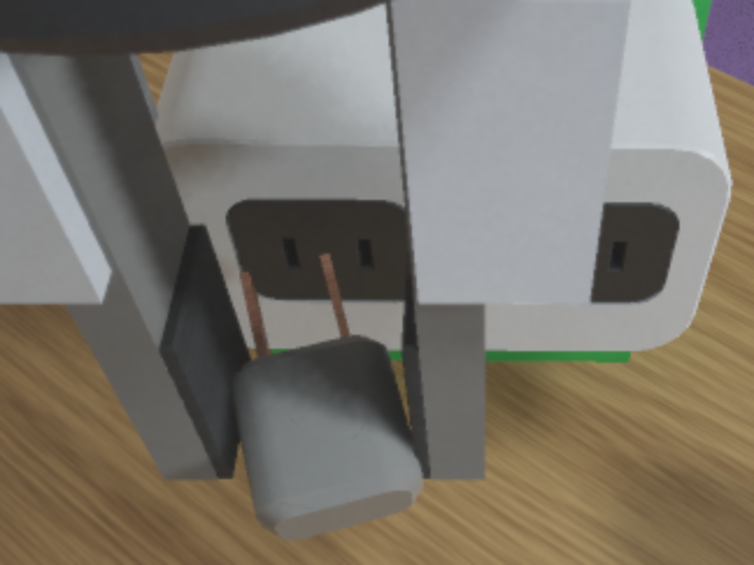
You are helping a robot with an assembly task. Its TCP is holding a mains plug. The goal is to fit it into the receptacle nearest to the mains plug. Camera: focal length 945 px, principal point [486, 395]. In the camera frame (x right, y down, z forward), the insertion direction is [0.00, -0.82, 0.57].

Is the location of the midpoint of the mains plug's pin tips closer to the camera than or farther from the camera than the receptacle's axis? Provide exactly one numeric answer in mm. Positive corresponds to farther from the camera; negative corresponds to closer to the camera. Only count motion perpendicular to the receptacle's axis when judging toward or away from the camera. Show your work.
Tip at [287, 271], receptacle at [327, 254]
Gap along the axis ≈ 9.8 mm
Pushed straight in, it lands at [294, 228]
Its miss has a component of 20.4 px closer to the camera
Scale that way ≈ 4.12 px/mm
Offset = 20.4 / 4.12 = 5.0 mm
=> -5.0
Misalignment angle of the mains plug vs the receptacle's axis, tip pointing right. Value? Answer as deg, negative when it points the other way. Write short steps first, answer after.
Tip at [287, 271]
30 mm back along its center line: [328, 443]
If it were straight, that would be at [261, 430]
The difference has a component of 68.2 px right
At about 7.05 px/mm, that's 68.2 / 7.05 = 9.7 mm
Its back end leans asin(9.7 / 30) = 19° that way, so its tip points left
=> -19
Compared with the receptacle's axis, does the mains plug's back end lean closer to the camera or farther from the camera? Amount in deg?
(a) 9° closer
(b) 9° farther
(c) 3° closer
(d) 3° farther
b
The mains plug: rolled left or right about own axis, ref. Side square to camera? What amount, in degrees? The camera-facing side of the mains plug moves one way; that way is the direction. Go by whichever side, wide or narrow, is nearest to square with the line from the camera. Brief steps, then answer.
Across its tip, its midline runs from [242, 282] to [331, 261]
Square to the camera, that would run from [242, 281] to [331, 262]
So it's rolled about 2° left
=> left, 2°
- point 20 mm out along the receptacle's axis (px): [315, 346]
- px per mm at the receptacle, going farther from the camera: 4.0
